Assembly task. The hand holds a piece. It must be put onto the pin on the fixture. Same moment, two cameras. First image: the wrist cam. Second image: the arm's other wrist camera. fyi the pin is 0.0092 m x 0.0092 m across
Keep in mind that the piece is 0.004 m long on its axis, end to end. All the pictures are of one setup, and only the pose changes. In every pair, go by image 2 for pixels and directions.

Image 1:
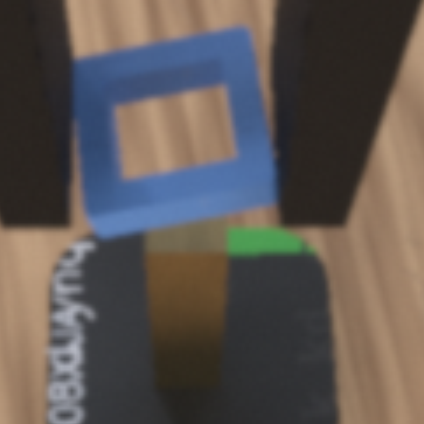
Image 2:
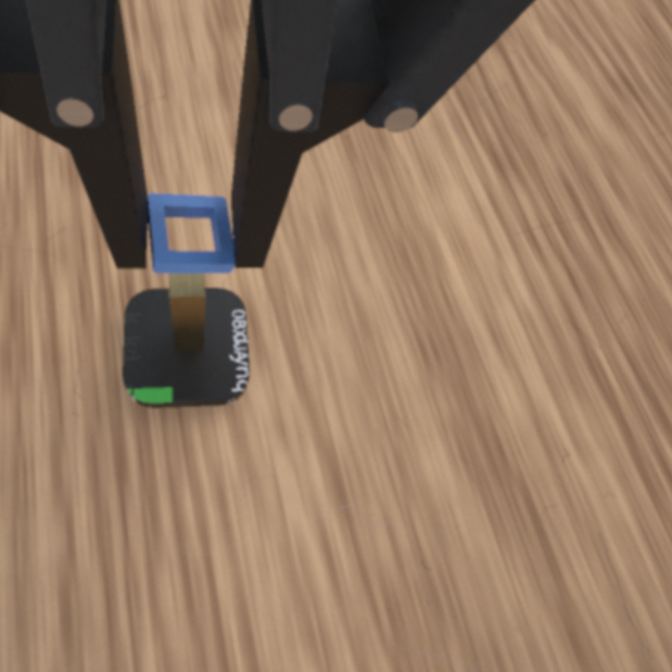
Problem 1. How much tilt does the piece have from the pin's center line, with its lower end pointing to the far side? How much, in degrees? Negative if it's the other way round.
0
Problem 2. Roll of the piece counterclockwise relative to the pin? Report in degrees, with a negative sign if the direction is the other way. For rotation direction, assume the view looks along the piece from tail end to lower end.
6
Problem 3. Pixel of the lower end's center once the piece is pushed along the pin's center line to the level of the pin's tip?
(189, 275)

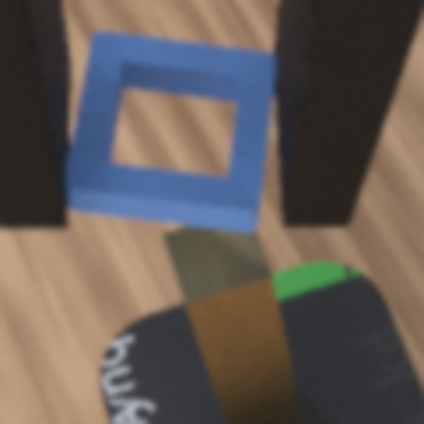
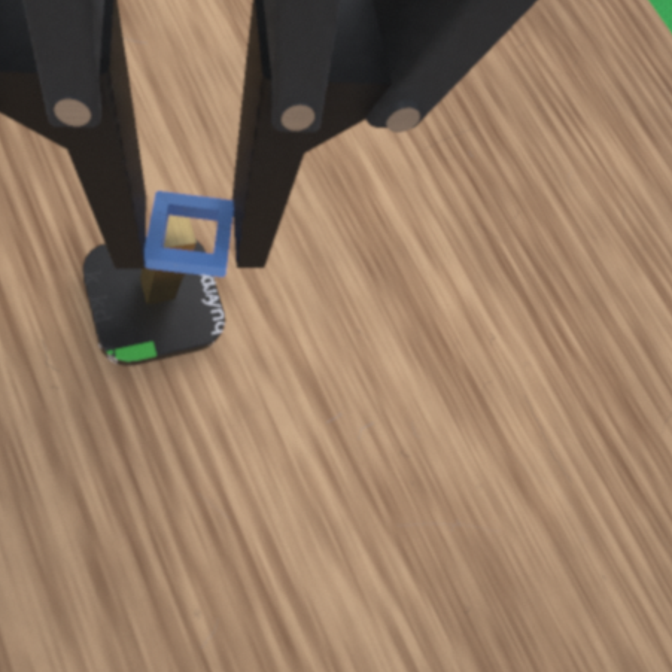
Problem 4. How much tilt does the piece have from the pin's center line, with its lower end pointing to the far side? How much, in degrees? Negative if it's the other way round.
-2
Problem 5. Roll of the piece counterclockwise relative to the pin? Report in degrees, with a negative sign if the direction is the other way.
-23
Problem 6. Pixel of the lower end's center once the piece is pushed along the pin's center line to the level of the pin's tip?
(184, 256)
